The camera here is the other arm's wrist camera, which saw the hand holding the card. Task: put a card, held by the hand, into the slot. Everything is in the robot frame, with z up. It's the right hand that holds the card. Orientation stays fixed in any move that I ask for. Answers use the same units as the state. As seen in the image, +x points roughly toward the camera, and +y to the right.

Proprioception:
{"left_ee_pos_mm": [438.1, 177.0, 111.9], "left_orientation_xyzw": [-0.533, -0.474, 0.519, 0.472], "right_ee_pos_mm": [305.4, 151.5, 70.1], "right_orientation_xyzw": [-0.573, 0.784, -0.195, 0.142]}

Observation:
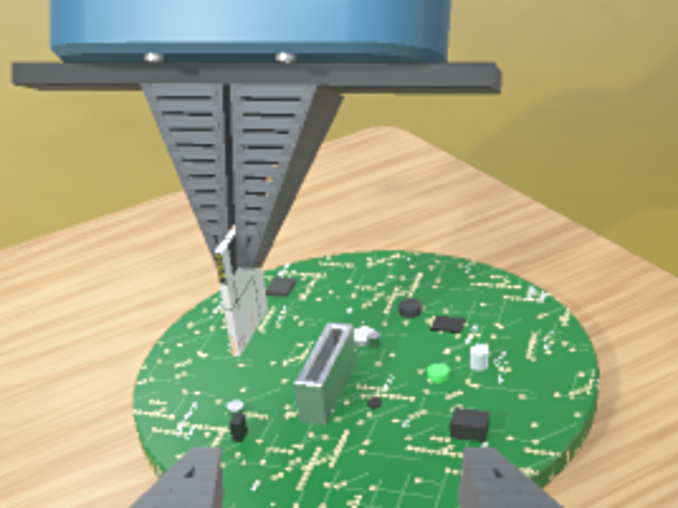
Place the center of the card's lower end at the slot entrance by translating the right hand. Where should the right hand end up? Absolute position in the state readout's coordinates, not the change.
[309.6, 171.4, 63.9]
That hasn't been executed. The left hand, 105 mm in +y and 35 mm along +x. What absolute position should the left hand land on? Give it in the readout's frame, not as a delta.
[473.1, 282.0, 111.9]
